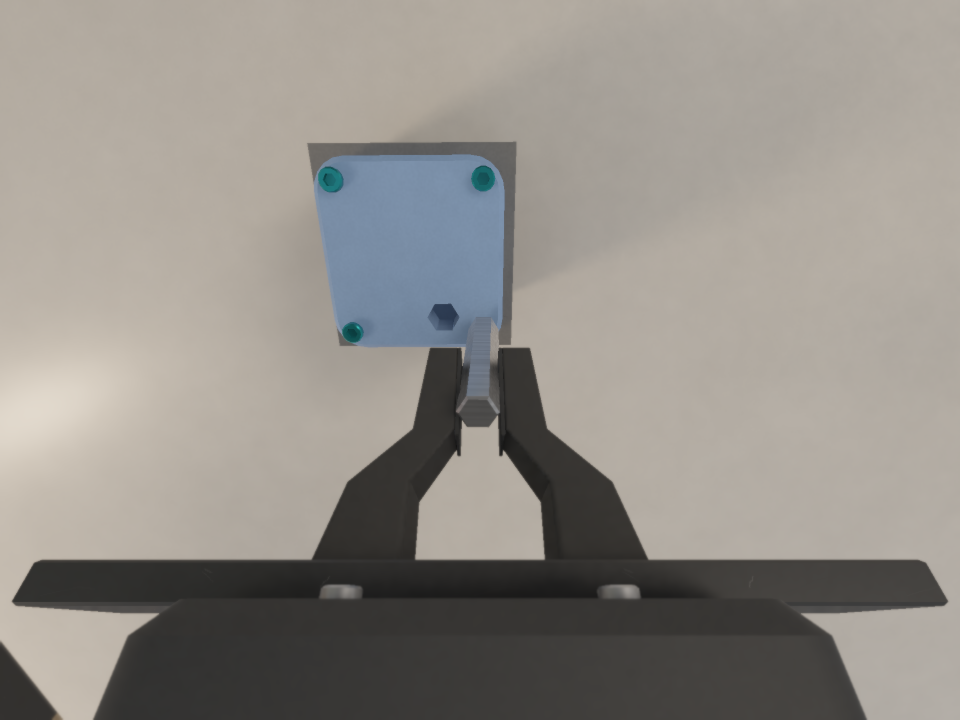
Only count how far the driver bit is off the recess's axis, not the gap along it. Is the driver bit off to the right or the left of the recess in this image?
The right

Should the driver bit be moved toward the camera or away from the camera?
toward the camera

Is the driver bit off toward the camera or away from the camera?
away from the camera

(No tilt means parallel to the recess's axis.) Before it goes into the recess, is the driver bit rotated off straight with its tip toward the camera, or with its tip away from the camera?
It's rotated with its tip toward the camera.

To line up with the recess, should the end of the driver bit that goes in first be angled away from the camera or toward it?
away

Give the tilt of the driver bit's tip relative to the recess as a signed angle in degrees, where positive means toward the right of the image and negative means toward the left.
+2°
